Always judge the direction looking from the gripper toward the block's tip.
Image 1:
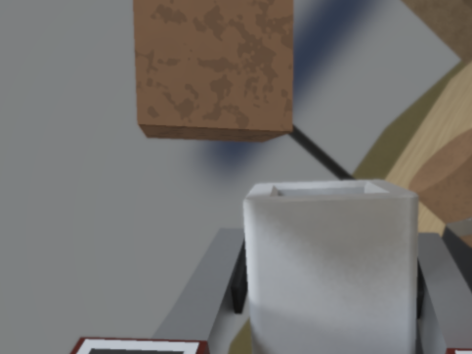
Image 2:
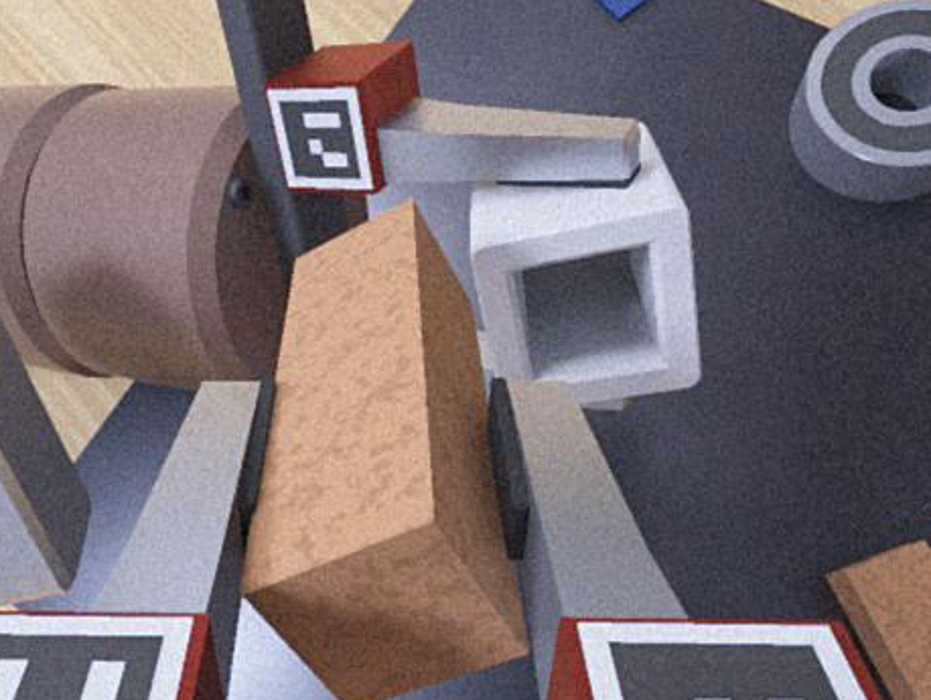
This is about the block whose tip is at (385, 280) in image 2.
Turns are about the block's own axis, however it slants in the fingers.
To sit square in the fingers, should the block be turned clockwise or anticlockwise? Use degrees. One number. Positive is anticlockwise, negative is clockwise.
-29
